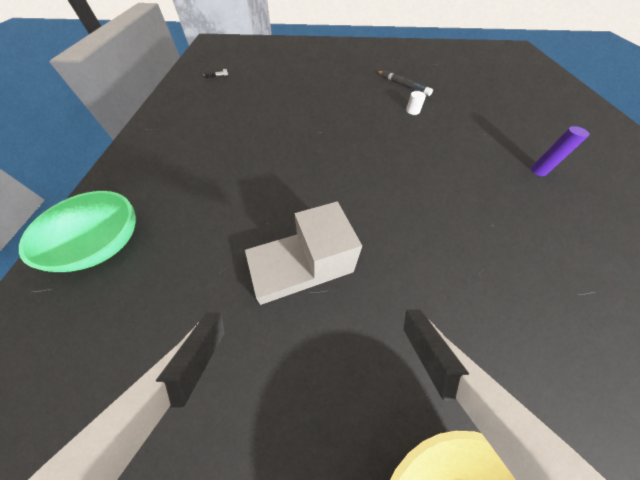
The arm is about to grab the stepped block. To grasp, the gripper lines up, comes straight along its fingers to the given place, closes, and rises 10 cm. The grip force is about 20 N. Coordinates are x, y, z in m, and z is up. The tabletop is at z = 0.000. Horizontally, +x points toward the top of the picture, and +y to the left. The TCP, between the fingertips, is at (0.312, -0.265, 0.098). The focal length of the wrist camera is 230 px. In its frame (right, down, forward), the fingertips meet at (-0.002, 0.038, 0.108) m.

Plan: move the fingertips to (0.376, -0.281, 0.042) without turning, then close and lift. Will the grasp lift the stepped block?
No.
